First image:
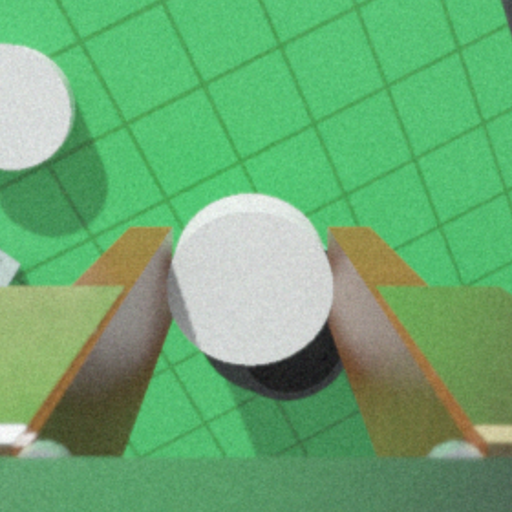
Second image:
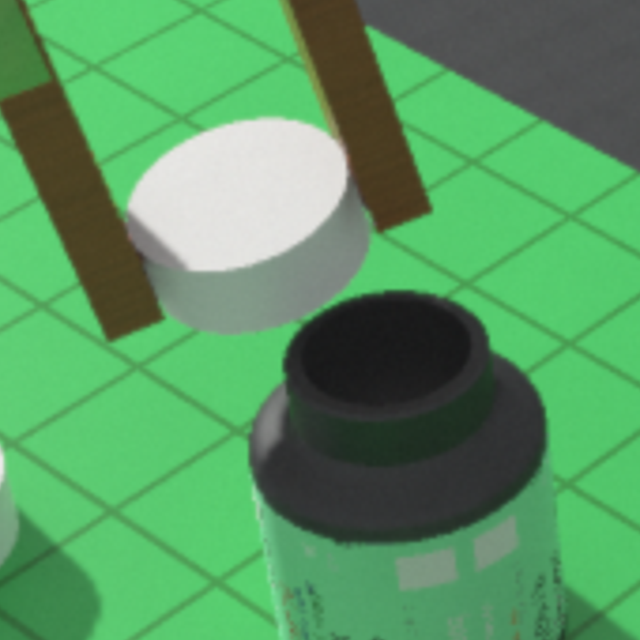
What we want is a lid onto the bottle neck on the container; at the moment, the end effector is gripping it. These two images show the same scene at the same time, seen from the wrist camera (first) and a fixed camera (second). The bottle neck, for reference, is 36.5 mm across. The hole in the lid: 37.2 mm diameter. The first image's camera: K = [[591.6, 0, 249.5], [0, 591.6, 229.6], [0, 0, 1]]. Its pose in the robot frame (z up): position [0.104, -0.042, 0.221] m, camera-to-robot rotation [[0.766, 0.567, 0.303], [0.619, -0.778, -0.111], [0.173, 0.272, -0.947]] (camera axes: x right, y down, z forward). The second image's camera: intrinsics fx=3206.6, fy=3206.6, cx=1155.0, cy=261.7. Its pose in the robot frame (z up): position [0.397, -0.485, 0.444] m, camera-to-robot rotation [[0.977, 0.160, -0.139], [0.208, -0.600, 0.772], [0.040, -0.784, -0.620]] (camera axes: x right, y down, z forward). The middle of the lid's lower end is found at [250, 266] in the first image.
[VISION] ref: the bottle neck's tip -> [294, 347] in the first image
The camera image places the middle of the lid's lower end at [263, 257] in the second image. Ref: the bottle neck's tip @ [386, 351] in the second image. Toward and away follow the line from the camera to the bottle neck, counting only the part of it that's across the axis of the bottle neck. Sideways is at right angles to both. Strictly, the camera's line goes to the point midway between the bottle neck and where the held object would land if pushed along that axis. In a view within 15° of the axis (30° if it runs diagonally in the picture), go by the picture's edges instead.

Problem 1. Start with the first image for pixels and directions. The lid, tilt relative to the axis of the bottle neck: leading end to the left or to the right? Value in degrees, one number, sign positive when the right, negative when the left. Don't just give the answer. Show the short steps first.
Leading end at [250, 266]
10 mm back along its center line: [250, 281]
If it were straight, that would be at [256, 280]
The difference has a component of 6.8 px to the left
At about 4.03 px/mm, that's 6.8 / 4.03 = 1.7 mm
Its tail end leans asin(1.7 / 10) = 10° that way, so its leading end points to the right
Answer: 10
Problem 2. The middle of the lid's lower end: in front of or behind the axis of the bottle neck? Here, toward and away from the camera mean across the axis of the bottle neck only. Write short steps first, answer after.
The first image: leading end at [250, 266], bottle neck at [294, 347]
The second image: leading end at [263, 257], bottle neck at [386, 351]
Let g be the gap along the axis, d the offset away from the first image's camera, and s the offset to the right in the first image
s ≈ -0.5 mm
In the first image it looks -23.7 mm out along the axis: 0.51 g + 0.86 d = -23.7
In the second image it looks 20.1 mm out along the axis: 0.77 g - 0.5 d + 0.39 s = 20.1
Solving: g = 6.1 mm, d = -31.2 mm
Answer: In front
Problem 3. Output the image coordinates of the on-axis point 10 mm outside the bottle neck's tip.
[303, 363]
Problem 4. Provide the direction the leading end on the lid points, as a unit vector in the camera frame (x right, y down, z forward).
[0.00, -0.31, 0.95]
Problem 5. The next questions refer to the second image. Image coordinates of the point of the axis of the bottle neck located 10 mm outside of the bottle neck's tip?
[380, 307]
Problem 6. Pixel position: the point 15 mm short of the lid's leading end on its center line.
[238, 197]
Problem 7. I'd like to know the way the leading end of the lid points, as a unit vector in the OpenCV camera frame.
[0.10, 0.71, 0.70]
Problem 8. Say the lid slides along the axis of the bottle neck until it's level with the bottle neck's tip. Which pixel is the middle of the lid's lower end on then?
[267, 282]
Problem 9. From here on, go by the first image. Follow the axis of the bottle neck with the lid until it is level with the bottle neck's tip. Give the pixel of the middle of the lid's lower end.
[246, 259]
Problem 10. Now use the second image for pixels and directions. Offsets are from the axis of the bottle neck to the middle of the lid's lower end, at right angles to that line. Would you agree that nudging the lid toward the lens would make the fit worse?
No
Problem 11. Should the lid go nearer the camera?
Yes
